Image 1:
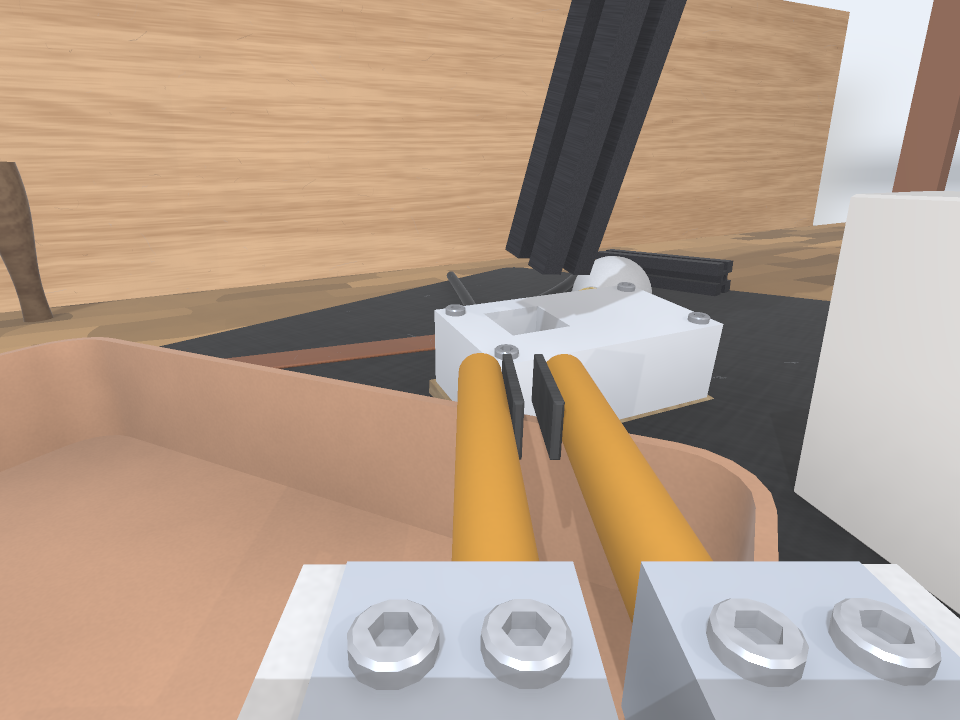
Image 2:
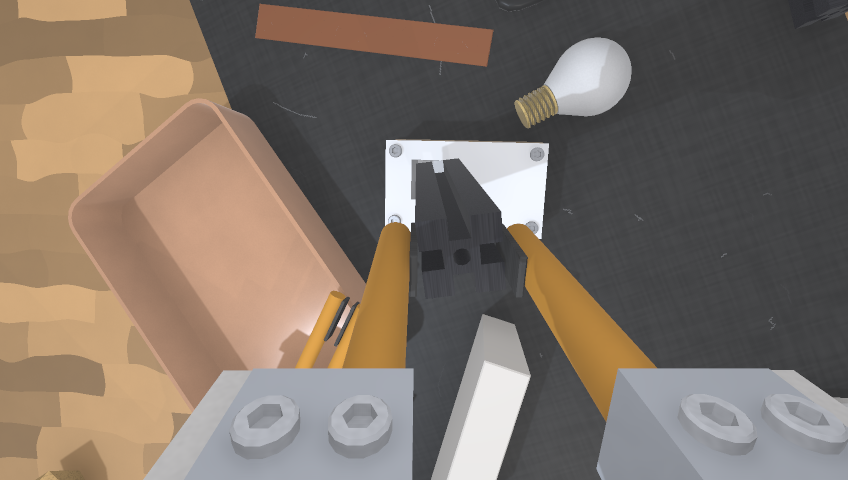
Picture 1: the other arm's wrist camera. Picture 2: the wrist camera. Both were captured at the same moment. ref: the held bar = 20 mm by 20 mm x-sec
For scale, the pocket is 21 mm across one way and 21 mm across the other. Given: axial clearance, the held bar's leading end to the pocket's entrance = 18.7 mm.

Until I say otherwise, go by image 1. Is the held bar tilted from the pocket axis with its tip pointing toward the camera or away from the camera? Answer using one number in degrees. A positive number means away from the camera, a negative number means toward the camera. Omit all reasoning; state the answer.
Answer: 2
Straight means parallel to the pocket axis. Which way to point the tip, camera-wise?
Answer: Toward the camera.
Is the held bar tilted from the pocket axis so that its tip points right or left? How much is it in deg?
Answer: left, 13°
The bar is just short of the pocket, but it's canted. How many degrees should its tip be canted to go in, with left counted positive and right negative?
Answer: -13°
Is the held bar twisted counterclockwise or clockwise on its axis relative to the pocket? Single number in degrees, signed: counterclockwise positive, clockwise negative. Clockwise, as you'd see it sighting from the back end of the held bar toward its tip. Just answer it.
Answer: 8
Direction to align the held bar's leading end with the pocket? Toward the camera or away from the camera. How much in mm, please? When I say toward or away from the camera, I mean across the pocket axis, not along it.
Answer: toward, 3.7 mm
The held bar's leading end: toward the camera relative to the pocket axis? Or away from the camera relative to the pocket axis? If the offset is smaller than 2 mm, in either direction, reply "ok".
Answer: away
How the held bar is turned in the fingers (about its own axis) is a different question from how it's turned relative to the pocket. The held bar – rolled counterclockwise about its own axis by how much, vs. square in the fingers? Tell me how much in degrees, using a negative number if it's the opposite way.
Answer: 8
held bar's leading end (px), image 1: (547, 262)
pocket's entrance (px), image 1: (525, 319)
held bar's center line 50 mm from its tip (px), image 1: (599, 92)
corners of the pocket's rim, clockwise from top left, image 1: (483, 313), (537, 306), (570, 326), (512, 335)
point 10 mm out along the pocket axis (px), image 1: (527, 290)
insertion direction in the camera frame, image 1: [-0.02, 0.91, 0.42]
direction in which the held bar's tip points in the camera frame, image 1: [-0.23, 0.85, 0.47]
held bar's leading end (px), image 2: (439, 181)
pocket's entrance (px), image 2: (430, 180)
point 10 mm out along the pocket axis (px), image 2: (428, 181)
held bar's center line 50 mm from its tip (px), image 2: (448, 209)
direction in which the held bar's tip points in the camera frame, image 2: [-0.03, -0.31, 0.95]
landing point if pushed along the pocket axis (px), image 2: (443, 180)
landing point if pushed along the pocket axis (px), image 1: (543, 316)
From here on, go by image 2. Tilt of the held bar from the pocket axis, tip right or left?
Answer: left
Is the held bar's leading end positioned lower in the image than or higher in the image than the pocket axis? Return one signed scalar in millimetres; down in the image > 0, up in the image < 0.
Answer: 0.0
